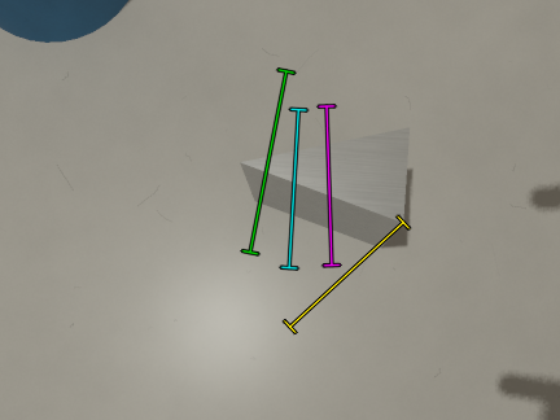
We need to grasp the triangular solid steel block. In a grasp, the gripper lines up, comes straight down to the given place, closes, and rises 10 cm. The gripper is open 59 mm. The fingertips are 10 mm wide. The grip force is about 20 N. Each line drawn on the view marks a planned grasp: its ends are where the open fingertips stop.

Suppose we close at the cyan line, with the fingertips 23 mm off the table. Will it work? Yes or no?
Yes
